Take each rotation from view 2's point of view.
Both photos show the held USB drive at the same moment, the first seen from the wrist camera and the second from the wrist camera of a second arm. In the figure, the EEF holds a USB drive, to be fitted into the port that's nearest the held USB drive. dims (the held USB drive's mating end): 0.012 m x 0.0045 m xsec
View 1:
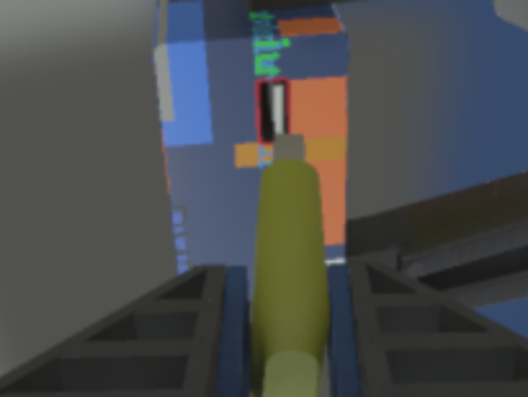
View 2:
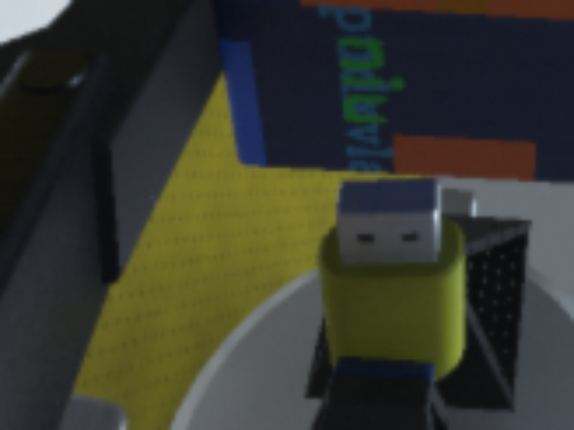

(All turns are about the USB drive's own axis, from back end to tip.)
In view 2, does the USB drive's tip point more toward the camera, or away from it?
toward

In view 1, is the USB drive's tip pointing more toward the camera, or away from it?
away

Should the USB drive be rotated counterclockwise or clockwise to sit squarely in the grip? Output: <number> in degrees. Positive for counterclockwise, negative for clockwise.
-6
